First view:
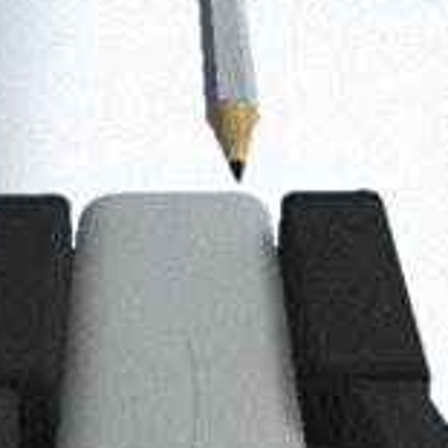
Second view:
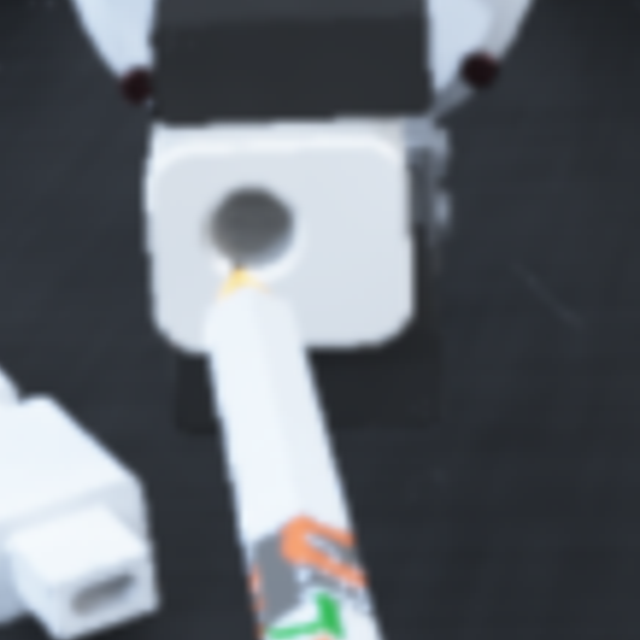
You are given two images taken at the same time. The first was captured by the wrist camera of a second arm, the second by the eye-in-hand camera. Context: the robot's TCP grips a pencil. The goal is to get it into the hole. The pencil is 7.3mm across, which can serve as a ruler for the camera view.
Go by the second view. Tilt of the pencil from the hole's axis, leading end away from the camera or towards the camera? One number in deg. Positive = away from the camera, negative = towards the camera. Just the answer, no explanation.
0
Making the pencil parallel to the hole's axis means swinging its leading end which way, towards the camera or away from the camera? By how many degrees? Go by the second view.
0°
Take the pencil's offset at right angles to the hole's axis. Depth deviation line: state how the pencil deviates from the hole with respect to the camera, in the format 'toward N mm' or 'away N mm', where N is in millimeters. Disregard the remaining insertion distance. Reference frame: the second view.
toward 6.3 mm
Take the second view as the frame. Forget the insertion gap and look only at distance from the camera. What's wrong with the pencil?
Too close to the camera.
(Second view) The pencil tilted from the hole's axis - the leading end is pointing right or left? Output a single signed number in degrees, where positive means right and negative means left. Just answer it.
-6
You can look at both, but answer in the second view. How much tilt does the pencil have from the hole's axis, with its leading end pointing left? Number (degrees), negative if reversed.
6
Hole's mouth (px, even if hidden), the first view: (189, 305)
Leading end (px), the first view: (238, 182)
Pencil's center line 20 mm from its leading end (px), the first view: (229, 84)
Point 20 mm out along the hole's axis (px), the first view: (185, 195)
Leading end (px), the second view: (236, 268)
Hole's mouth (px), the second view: (252, 233)
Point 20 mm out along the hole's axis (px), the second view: (247, 325)
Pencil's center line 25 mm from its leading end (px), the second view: (265, 400)
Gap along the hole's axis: 23.2 mm
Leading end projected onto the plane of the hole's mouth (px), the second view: (243, 166)
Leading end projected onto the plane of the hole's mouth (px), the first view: (251, 308)
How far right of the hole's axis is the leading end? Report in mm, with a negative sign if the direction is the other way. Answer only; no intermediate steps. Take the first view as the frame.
6.3
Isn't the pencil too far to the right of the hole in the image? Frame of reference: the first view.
Yes
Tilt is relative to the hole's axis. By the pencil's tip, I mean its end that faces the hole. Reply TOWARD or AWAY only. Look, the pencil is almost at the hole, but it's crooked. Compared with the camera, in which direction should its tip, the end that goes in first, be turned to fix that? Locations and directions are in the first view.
TOWARD
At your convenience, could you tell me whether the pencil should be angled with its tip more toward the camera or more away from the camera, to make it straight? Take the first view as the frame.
Toward
